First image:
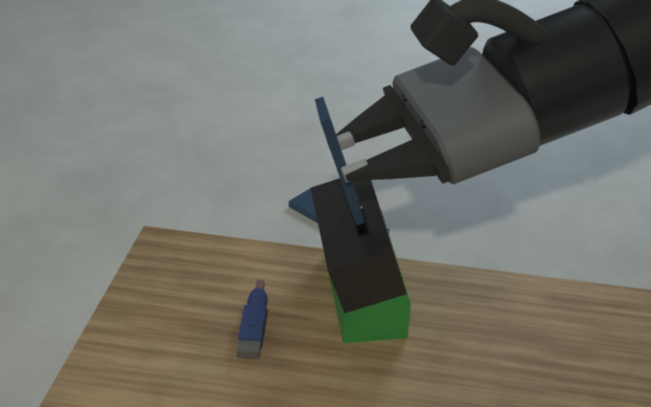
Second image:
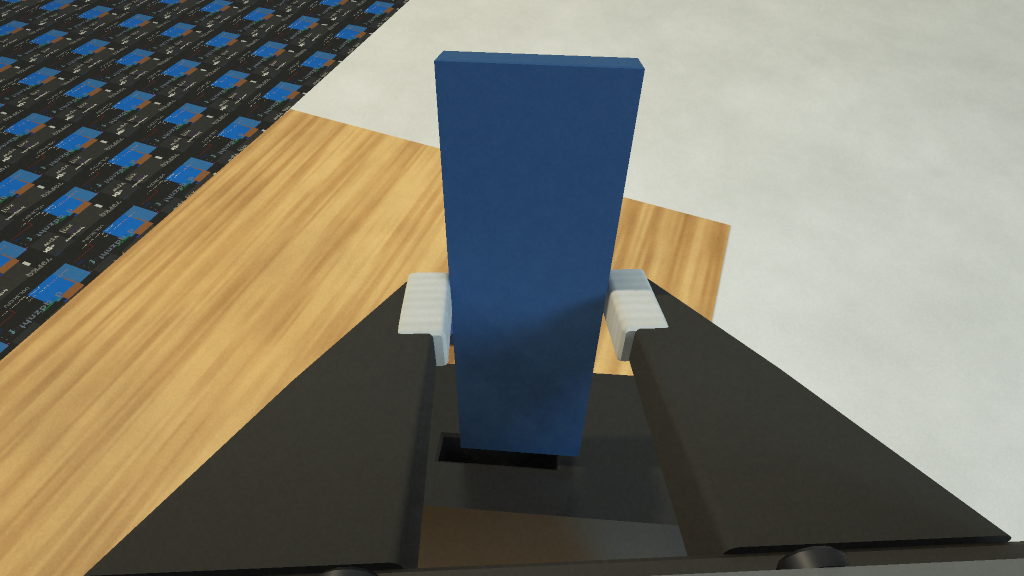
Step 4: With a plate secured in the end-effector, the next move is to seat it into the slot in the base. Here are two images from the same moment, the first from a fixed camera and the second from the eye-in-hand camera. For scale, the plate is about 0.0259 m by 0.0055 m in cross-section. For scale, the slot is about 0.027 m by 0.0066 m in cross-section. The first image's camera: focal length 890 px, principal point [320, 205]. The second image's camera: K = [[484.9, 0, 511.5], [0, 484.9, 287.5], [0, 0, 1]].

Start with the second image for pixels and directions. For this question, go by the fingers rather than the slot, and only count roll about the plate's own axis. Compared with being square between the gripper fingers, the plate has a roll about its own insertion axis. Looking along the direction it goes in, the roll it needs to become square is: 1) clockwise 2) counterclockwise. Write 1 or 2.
2
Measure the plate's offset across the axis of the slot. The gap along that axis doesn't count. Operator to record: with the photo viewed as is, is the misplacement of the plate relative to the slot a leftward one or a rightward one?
Rightward
